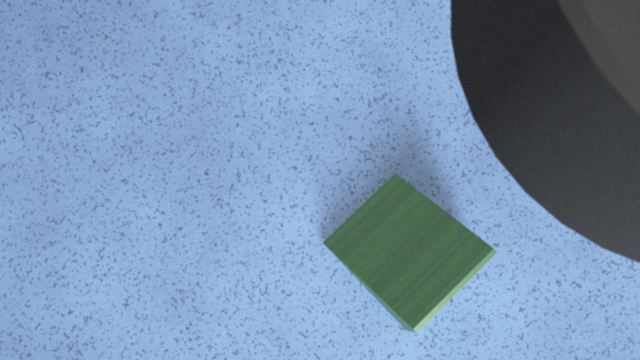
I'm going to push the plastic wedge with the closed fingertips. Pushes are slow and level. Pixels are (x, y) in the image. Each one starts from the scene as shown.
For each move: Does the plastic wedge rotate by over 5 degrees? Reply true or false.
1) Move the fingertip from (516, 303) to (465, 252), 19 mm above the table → true
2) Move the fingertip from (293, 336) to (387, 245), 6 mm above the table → true
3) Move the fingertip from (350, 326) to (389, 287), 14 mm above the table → false
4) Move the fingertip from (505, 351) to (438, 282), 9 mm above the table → false
